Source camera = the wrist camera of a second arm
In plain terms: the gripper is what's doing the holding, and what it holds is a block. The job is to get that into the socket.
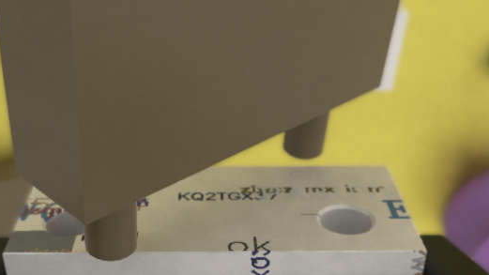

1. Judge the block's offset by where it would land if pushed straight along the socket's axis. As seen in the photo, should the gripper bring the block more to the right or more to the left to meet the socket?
It should bring it more to the left.
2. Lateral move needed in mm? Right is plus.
-1.4 mm
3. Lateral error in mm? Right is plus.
1.4 mm
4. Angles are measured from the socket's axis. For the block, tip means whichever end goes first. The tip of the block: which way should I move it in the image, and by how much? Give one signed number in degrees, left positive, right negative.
-4°
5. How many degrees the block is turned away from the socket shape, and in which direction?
45° counterclockwise
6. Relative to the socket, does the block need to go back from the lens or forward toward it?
Forward toward the lens, 5.1 mm.
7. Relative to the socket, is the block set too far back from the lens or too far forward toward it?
Too far back from the lens, 5.1 mm.
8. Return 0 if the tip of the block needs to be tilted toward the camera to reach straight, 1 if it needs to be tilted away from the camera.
0
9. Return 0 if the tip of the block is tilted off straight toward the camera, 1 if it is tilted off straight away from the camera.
1
